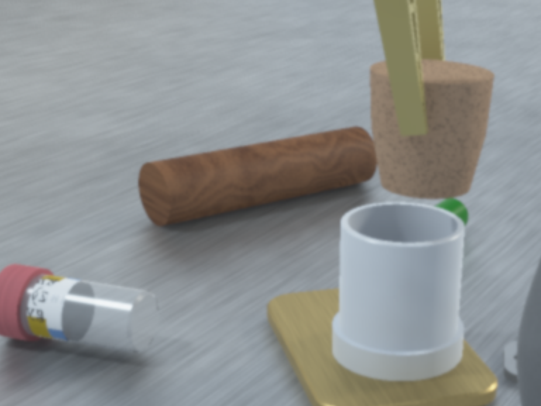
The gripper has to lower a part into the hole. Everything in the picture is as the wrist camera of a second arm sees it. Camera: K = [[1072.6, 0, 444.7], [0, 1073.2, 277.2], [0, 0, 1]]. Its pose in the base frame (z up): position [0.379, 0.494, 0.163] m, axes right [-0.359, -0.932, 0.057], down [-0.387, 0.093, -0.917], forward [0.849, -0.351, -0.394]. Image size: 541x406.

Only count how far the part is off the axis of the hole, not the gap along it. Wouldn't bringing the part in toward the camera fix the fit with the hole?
No
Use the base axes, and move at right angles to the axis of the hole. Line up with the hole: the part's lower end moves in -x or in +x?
+x
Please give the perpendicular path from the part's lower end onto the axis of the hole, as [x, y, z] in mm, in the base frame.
[10.6, 2.7, 0.0]
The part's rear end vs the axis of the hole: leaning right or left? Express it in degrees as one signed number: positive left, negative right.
0
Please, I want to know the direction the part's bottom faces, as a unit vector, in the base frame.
[-0.03, 0.02, -1.00]
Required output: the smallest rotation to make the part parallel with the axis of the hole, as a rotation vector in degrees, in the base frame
[-1, -2, 0]
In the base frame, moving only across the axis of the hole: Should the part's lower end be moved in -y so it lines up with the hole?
No
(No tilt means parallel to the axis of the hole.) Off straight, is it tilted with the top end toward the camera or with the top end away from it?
Top away
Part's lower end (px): [425, 185]
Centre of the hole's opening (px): [402, 222]
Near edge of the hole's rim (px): [401, 242]
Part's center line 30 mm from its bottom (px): [431, 82]
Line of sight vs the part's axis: 73 deg
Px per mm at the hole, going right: 3.3
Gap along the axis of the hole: 15.1 mm
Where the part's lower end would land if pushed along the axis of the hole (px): [423, 234]
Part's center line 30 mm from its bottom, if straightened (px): [430, 83]
